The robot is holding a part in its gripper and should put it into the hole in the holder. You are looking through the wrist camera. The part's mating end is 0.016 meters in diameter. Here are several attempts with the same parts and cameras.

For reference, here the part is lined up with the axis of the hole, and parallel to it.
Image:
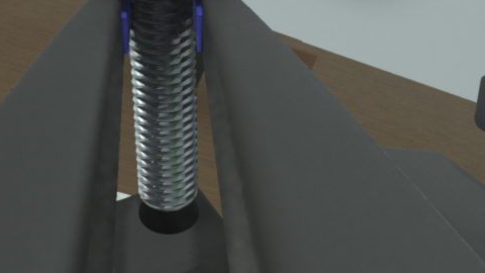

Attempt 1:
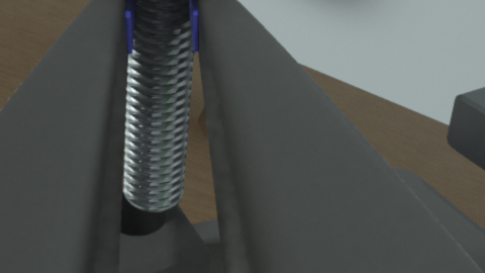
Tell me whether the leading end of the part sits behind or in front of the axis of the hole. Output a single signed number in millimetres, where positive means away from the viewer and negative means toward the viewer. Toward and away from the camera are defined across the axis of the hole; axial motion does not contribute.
+1.3
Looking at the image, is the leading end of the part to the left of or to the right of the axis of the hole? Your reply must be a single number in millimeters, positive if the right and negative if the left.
+4.1

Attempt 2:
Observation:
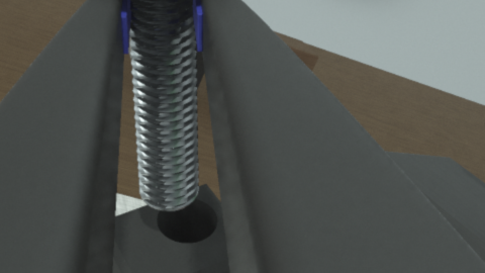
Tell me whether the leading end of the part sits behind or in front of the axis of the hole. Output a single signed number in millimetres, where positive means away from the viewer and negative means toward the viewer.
+0.2
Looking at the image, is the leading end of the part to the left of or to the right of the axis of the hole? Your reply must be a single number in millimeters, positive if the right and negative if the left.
-4.5

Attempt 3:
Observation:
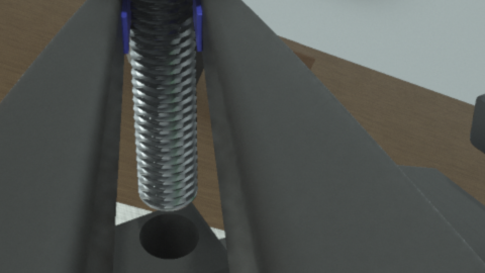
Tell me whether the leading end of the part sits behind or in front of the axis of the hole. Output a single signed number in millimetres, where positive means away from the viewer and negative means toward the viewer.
0.0
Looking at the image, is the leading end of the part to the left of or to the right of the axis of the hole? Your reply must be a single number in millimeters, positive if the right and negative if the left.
0.0

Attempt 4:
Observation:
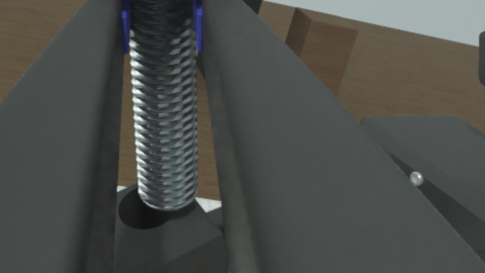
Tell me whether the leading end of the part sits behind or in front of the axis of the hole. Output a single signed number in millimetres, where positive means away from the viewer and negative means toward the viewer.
-0.9
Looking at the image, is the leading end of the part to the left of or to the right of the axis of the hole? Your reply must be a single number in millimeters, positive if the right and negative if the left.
+6.0

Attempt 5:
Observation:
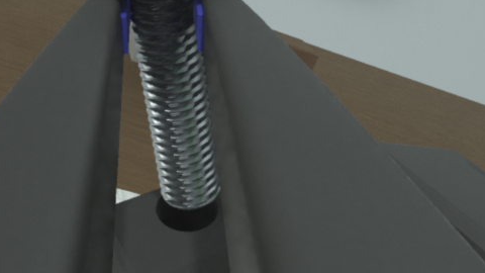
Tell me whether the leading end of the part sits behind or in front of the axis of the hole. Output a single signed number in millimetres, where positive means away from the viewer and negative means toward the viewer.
+2.8
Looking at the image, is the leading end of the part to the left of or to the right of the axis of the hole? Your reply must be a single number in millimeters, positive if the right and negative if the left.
+1.1
